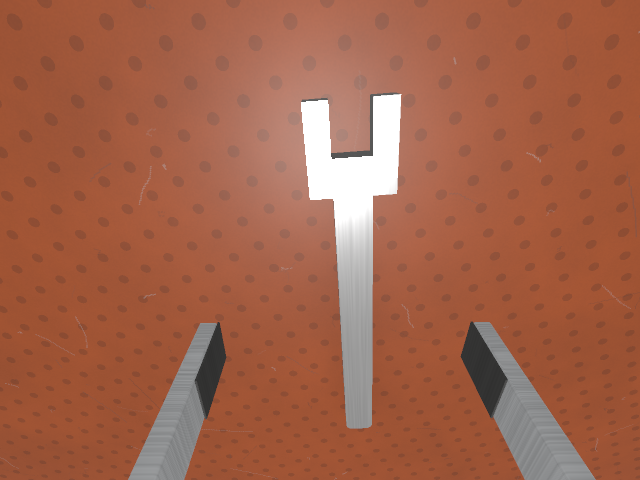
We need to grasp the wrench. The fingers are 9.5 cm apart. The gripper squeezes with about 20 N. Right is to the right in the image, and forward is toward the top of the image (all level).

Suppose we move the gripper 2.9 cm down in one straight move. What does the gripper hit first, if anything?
Nothing
